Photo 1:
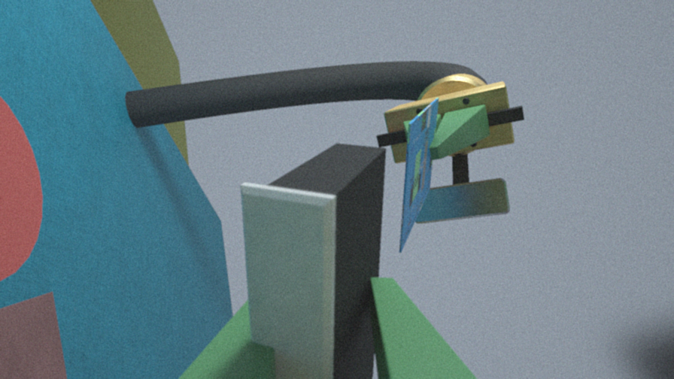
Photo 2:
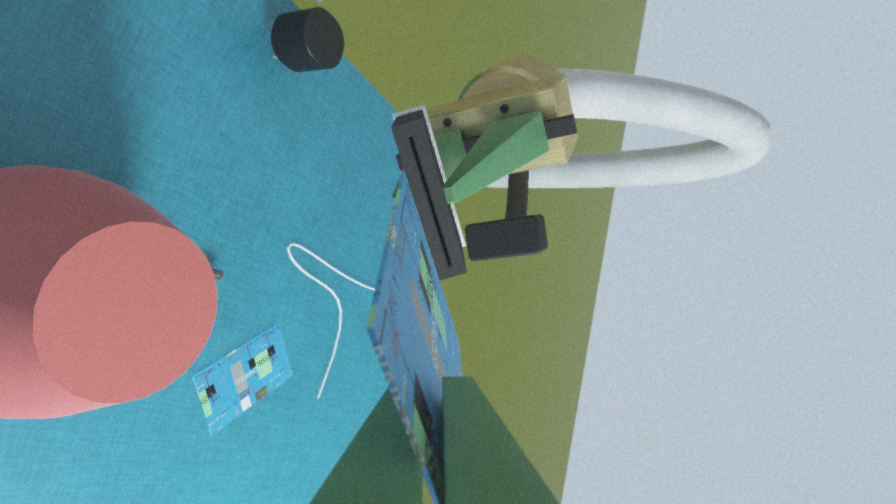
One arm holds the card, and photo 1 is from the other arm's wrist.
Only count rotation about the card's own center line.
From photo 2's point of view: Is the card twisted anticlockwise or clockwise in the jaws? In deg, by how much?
Anticlockwise, 16°
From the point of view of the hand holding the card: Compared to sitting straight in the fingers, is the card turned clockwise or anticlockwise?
Anticlockwise
